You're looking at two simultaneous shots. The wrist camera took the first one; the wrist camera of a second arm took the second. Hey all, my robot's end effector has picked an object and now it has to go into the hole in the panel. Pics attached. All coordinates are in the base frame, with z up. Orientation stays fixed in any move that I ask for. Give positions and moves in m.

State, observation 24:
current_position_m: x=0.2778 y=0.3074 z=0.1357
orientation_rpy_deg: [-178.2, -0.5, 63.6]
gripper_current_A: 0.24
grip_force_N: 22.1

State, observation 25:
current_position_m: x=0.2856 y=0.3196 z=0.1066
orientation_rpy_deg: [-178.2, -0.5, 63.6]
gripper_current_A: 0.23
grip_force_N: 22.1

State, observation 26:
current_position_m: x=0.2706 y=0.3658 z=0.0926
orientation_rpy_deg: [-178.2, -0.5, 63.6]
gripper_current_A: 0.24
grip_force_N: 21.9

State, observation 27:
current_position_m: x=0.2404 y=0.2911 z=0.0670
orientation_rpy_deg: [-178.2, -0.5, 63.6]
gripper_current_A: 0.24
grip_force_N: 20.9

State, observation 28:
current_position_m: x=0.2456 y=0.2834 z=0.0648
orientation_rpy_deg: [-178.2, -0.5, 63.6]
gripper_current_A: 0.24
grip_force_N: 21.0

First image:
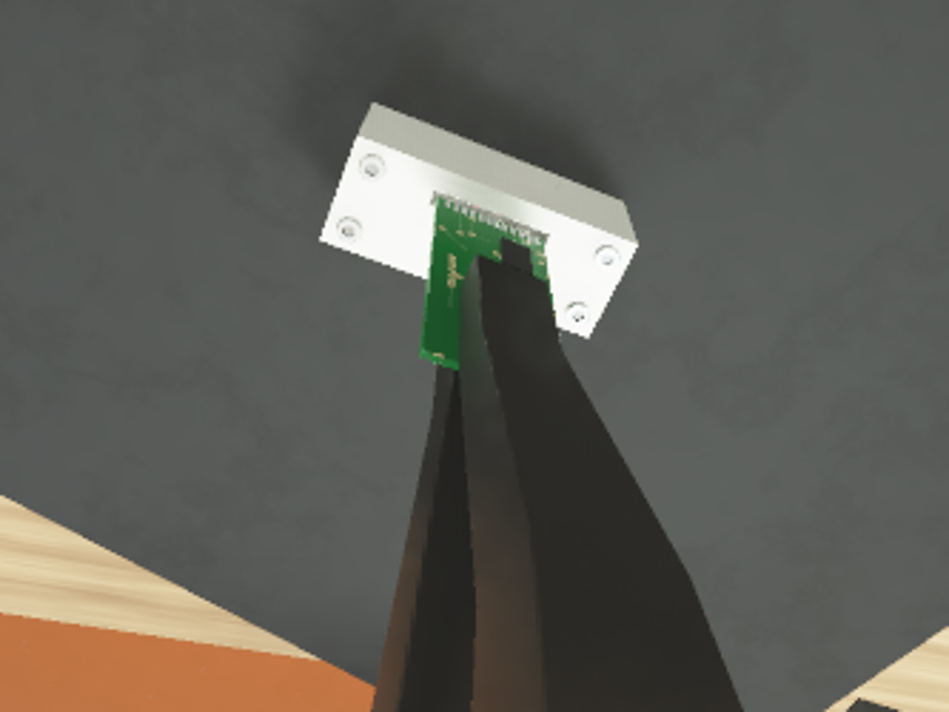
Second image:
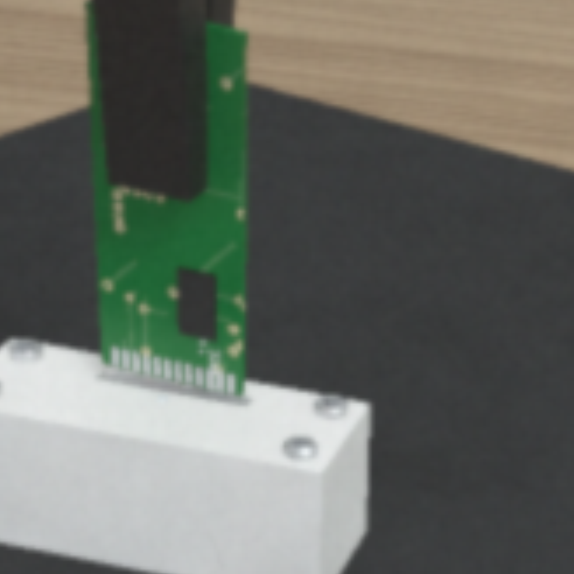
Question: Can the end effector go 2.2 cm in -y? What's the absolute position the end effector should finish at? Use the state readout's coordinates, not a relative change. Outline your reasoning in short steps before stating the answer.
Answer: Now at x=0.2456 y=0.2834 z=0.0648
Move by x=0.0000 y=-0.0220 z=0.0000
x: 0.2456 + 0.0000 = 0.2456
y: 0.2834 - 0.0220 = 0.2614
z: 0.0648 + 0.0000 = 0.0648
So: x=0.2456 y=0.2614 z=0.0648
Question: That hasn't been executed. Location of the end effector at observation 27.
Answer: x=0.2404 y=0.2911 z=0.0670
